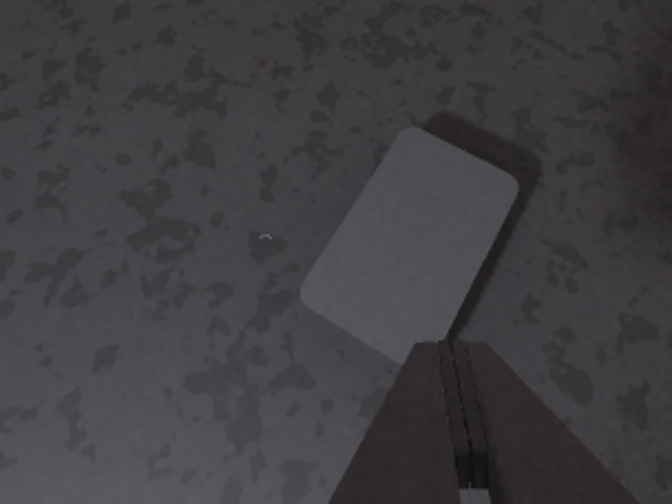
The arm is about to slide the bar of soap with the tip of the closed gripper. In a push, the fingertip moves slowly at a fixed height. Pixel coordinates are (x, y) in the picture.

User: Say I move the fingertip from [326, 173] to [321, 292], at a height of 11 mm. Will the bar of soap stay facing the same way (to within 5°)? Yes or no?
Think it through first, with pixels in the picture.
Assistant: In the picture, it goes mostly down.
The center of mass is at [414, 247].
The push's line passes left of the center of mass.
Pushing down, left of the center of mass, turns it counterclockwise.
Answer: No
